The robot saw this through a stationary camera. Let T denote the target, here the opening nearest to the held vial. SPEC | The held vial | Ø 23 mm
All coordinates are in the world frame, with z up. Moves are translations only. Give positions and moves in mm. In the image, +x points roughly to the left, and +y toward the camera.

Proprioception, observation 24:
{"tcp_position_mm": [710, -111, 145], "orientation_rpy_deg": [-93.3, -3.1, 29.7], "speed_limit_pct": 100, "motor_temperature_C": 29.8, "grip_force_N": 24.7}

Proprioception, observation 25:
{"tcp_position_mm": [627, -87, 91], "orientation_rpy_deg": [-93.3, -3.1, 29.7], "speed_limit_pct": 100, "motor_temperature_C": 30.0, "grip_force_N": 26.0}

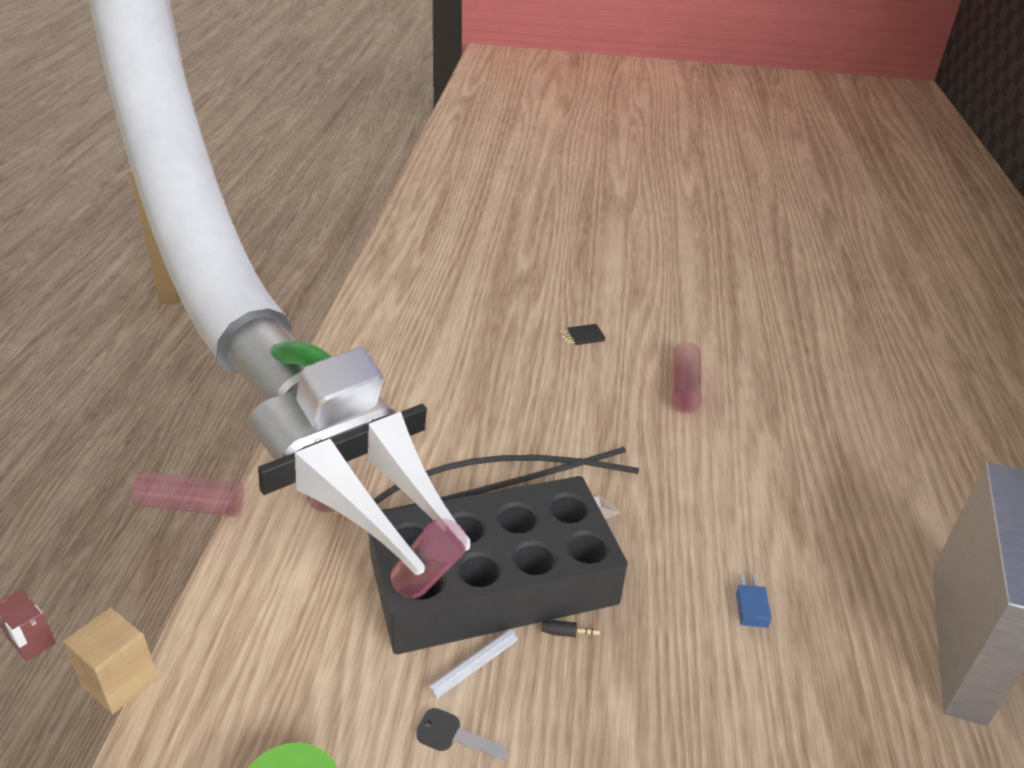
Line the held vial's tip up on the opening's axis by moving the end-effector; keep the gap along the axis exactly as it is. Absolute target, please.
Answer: [620, -91, 91]
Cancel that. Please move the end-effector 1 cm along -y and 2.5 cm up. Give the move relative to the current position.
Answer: [0, -10, 25]
